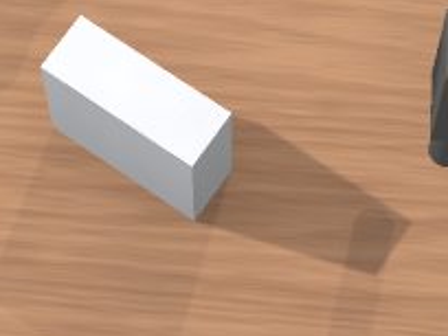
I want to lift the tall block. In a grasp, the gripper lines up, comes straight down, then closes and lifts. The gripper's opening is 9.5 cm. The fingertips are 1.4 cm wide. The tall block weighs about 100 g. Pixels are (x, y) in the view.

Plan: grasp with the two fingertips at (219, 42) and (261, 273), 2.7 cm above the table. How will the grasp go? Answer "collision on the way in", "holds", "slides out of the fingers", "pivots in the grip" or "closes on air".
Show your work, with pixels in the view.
Way in: clear.
The fingers overlap it by 3.7 cm from their tips.
They meet a corner or a slope.
That's too steep for friction to hold.
Answer: slides out of the fingers
